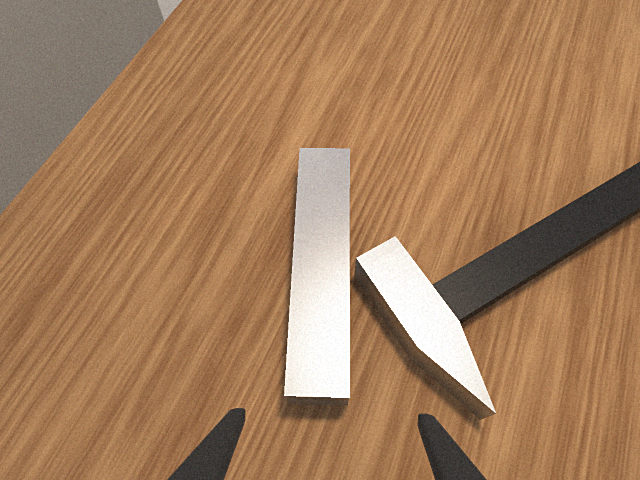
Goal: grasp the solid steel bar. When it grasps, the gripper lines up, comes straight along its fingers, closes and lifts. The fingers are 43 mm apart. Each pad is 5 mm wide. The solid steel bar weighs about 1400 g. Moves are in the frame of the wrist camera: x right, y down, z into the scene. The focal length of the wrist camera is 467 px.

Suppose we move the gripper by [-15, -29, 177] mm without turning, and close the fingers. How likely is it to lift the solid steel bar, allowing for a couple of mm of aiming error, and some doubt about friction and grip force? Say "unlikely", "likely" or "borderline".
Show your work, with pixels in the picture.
Open fingertips: [266, 264] and [334, 265]
Their height above the table: 21 mm
Way in: a finger hits the solid steel bar at [335, 272].
Answer: unlikely

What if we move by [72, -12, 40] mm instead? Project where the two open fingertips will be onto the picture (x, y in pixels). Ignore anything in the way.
[477, 335] and [607, 338]

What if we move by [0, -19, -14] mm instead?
[235, 351] and [431, 356]

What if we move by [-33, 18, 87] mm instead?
[201, 381] and [299, 384]

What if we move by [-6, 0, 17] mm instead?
[234, 393] and [385, 397]
